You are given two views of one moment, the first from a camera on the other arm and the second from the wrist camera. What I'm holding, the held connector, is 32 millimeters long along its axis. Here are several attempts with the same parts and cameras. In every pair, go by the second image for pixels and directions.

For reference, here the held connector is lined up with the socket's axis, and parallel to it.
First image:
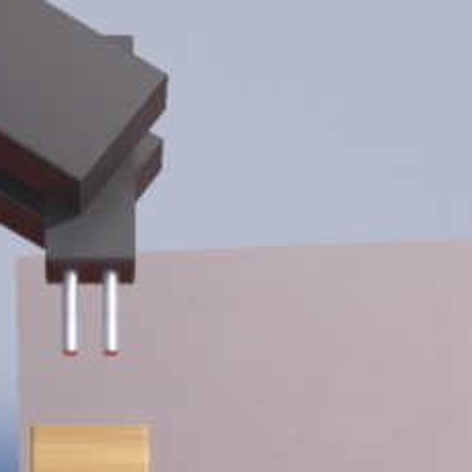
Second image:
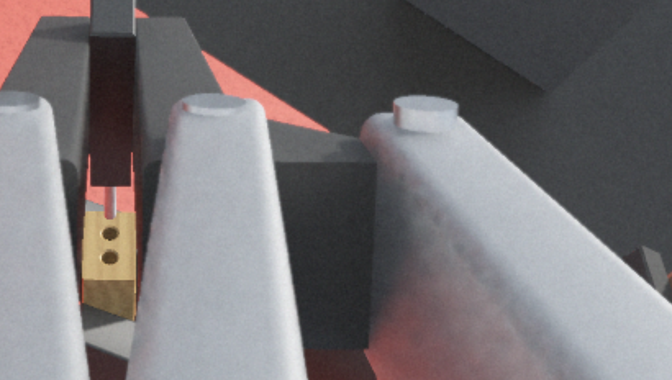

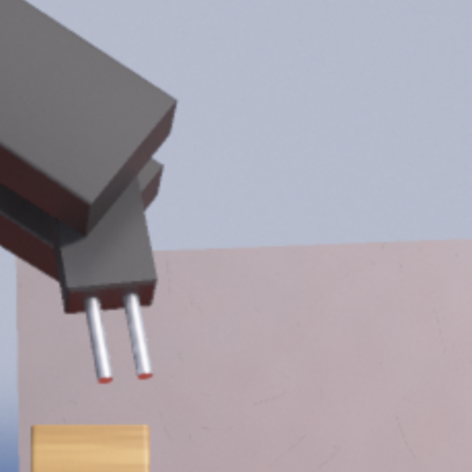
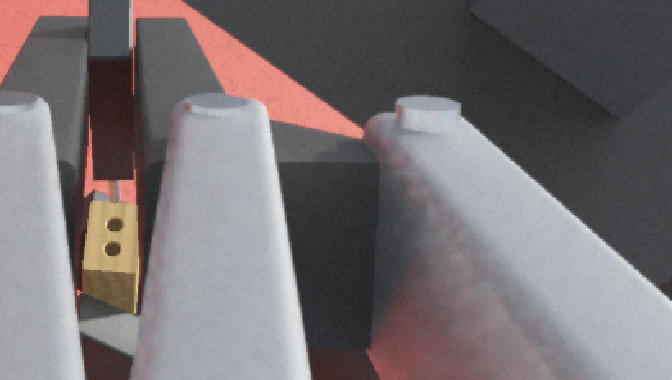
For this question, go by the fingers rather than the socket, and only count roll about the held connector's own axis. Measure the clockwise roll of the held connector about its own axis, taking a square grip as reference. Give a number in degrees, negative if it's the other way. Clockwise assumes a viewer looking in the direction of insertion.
0

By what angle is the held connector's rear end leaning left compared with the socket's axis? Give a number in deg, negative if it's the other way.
1

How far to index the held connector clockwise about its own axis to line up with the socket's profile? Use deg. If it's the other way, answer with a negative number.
4

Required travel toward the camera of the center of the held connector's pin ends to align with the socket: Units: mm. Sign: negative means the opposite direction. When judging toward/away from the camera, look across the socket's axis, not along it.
3
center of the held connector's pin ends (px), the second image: (115, 185)

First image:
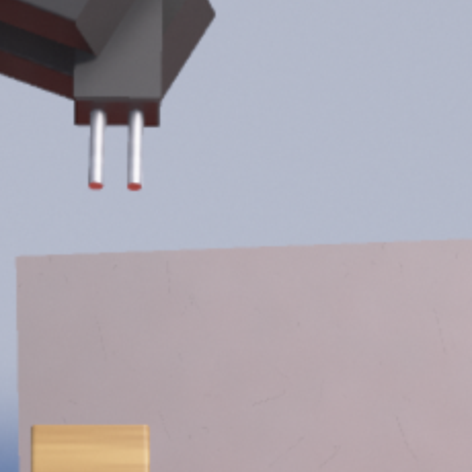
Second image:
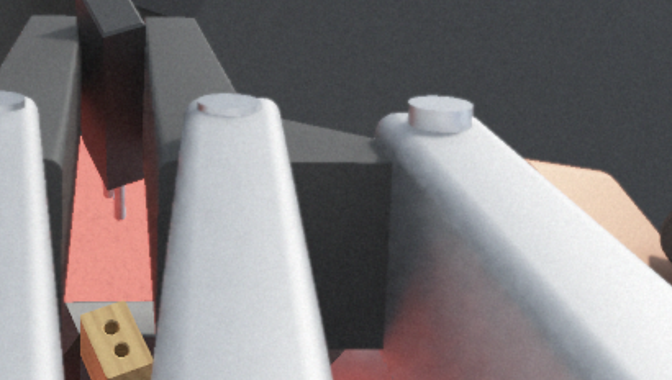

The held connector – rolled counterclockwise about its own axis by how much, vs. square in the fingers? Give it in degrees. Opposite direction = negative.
22

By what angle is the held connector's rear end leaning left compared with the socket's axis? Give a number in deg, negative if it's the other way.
1

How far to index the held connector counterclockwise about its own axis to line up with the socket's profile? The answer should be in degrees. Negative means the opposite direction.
1

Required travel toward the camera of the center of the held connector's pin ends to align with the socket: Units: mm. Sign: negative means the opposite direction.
2
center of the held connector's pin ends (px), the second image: (114, 204)

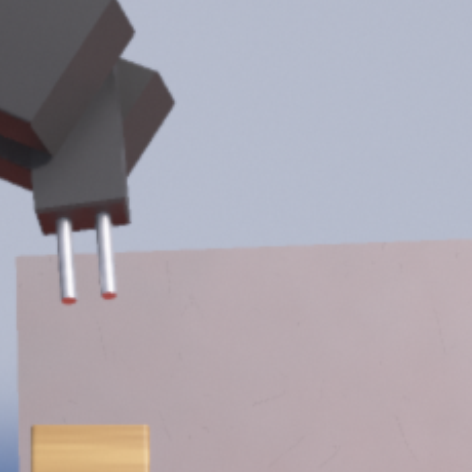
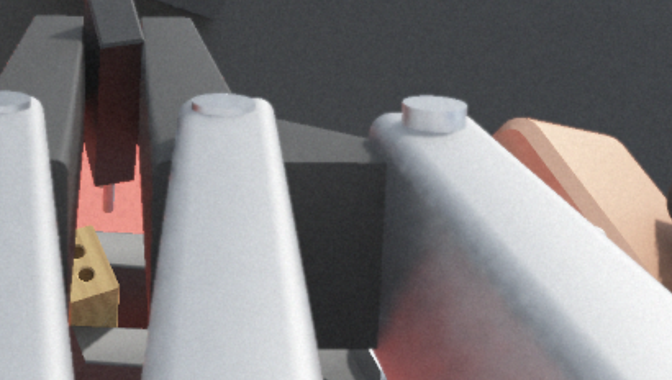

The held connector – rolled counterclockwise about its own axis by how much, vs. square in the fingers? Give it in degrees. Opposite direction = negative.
12

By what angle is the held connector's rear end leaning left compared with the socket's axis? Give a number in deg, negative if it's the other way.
-1

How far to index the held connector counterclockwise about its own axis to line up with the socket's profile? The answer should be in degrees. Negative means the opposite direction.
8

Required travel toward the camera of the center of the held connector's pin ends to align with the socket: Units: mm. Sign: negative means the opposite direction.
1
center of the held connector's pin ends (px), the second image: (104, 195)

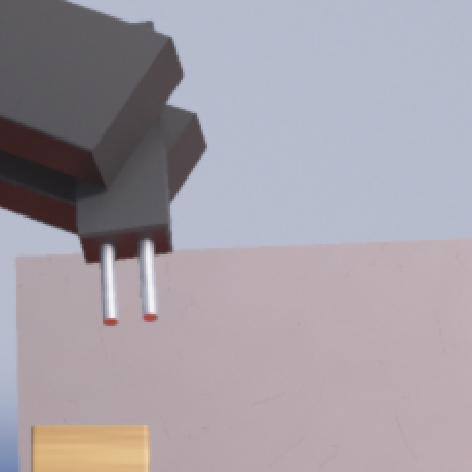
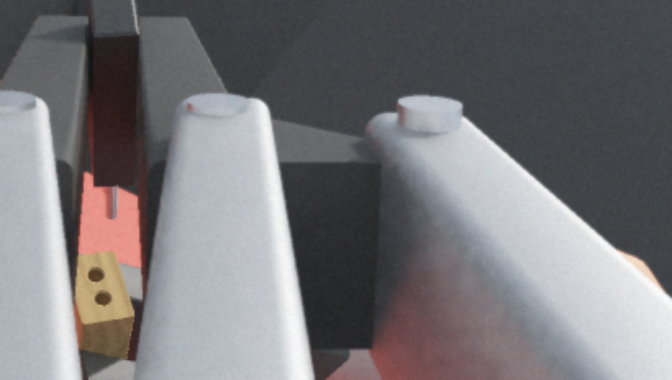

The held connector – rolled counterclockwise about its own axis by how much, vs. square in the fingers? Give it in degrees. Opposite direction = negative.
6

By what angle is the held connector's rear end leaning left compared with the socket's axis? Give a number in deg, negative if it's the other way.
5

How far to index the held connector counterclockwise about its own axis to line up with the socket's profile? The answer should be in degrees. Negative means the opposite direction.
9

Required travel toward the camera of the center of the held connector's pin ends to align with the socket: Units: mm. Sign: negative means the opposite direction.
4
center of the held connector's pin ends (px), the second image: (110, 202)

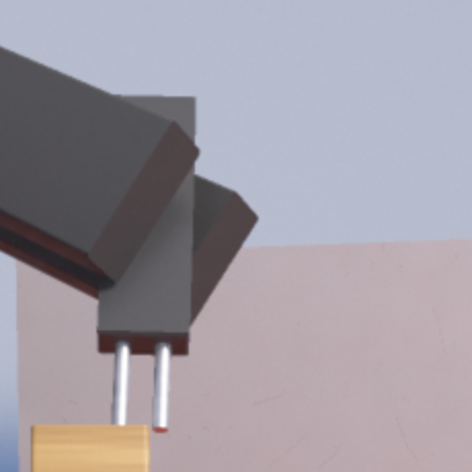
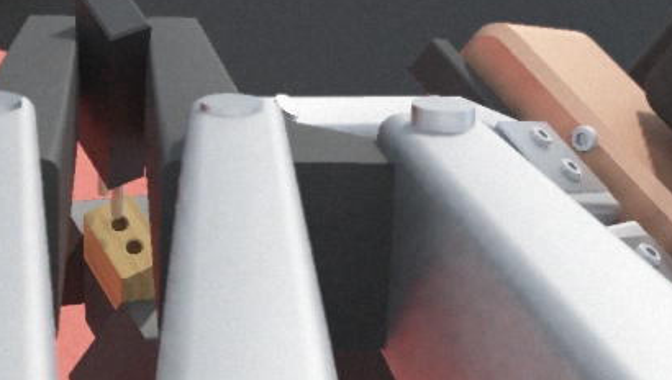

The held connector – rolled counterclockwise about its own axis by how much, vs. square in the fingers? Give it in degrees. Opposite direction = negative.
27

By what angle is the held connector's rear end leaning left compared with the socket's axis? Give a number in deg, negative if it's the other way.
0

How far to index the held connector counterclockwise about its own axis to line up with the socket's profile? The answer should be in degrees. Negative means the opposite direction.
1

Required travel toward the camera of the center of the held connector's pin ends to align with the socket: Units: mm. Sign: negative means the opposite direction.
4
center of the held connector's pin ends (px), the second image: (110, 202)
